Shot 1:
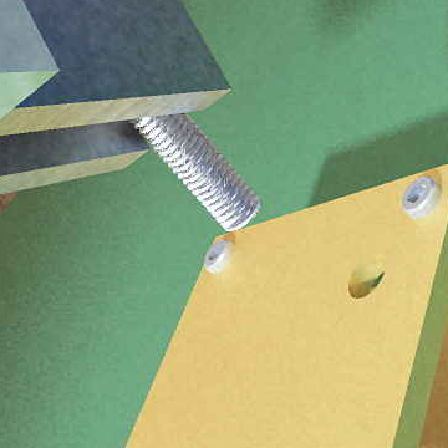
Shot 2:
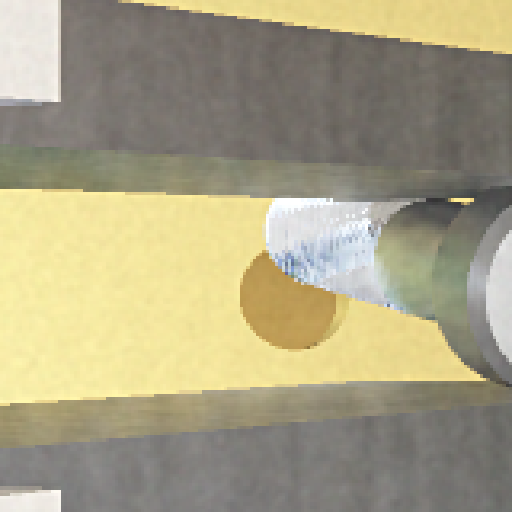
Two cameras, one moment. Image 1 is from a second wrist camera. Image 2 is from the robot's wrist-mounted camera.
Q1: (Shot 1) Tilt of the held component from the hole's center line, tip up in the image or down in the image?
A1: Down
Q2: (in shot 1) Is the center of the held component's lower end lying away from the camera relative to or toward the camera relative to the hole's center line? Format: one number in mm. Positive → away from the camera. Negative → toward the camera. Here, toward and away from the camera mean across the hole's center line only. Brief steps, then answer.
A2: Shot 1: tip at (242, 214), hole at (366, 275)
Shot 2: tip at (315, 229), hole at (295, 295)
Let g be the gap along the axis, d the offset away from shot 1's camera, and s the offset downward in shot 1
s ≈ 3.6 mm
In shot 1 it looks 16.8 mm out along the axis: 0.84 g + 0.54 d - 0.01 s = 16.8
In shot 2 it looks 2.2 mm out along the axis: 0.21 g + 0.94 d - 0.25 s = 2.2
Solving: g = 20.9 mm, d = -1.4 mm
Answer: -1.4
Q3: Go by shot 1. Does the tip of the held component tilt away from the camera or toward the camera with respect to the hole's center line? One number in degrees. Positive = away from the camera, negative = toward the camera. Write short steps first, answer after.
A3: If it were straight, the held component would be seen about 65° from end-on
It's seen about 64° from end-on
Its back end leans 65 - 64 = 1° toward the camera, so its tip points away from the camera
Answer: 1
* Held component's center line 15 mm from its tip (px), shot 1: (169, 130)
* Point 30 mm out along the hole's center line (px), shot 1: (204, 149)
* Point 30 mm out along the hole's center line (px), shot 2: (414, 255)
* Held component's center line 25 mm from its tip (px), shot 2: (475, 268)
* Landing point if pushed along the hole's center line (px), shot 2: (243, 261)
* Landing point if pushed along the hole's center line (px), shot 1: (356, 301)
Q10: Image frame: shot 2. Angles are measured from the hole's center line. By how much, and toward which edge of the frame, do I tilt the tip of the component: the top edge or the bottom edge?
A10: 9° toward the bottom edge
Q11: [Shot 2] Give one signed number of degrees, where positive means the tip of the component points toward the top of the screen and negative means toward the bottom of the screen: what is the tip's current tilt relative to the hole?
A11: 9
